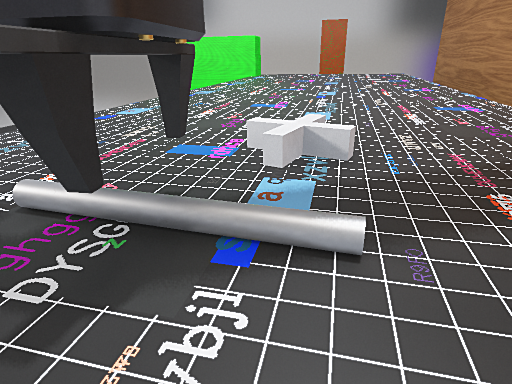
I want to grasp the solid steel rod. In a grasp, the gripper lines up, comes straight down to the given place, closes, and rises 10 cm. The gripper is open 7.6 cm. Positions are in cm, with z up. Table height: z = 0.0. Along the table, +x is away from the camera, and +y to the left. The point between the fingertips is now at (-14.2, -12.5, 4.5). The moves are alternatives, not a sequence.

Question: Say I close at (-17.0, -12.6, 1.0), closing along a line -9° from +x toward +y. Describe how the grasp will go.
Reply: A finger hits the solid steel rod on the way in.

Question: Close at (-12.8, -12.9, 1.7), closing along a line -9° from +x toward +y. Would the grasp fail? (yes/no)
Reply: yes

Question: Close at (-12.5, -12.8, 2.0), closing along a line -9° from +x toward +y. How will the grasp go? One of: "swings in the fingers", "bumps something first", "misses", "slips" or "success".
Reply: misses
